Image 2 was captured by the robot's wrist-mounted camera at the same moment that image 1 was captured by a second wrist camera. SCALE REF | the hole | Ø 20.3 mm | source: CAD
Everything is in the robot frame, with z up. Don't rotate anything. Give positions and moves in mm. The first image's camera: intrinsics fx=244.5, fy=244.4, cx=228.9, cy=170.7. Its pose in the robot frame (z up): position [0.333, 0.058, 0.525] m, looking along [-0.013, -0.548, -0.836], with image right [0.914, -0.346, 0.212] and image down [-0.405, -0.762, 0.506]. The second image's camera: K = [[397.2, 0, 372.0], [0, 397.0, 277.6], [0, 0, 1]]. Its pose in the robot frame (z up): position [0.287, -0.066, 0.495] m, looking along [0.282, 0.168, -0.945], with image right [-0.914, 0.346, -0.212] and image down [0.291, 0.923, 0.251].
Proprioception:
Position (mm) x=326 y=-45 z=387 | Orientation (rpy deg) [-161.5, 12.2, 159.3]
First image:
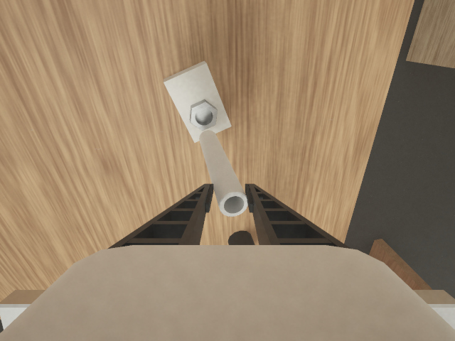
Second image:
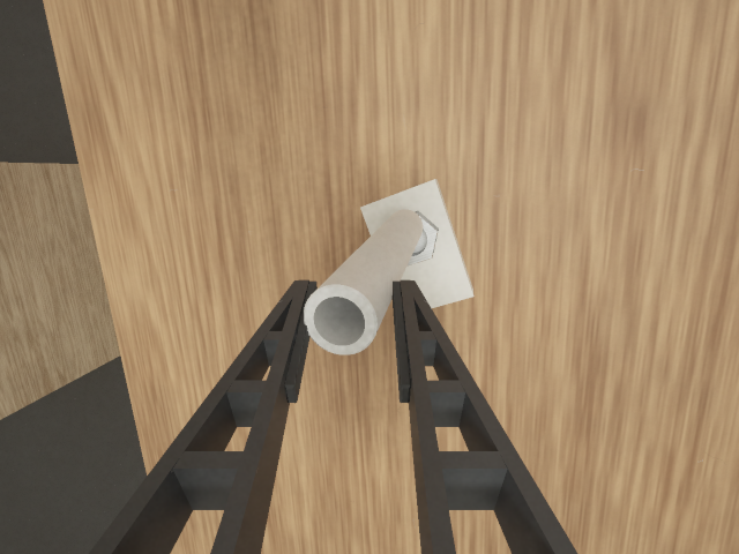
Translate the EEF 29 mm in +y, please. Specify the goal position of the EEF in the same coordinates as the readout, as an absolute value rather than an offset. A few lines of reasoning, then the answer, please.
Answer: Now at x=326 y=-45 z=387
Move by x=0 y=29 z=0
x: 326 + 0 = 326
y: -45 + 29 = -16
z: 387 + 0 = 387
Final answer: x=326 y=-16 z=387
